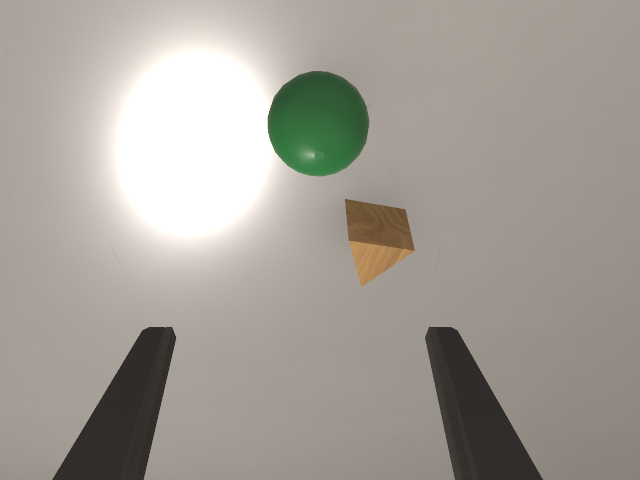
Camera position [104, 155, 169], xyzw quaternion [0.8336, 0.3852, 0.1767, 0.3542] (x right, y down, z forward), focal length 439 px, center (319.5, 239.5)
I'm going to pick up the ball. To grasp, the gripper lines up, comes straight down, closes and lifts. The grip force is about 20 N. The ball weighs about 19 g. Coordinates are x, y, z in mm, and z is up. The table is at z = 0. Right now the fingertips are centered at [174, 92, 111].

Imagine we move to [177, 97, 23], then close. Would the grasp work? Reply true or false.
true
